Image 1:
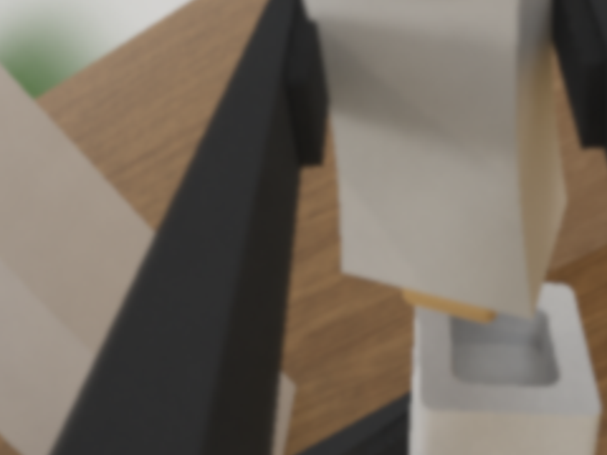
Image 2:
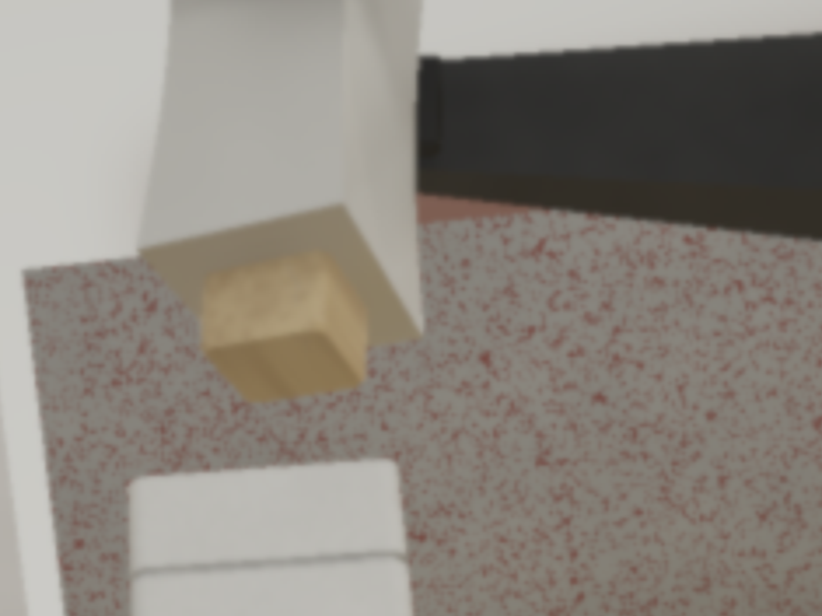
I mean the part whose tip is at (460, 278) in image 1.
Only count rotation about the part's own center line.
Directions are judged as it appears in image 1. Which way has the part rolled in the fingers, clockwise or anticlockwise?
clockwise

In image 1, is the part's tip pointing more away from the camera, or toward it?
away

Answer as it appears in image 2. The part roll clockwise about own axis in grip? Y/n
no

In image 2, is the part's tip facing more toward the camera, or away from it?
toward
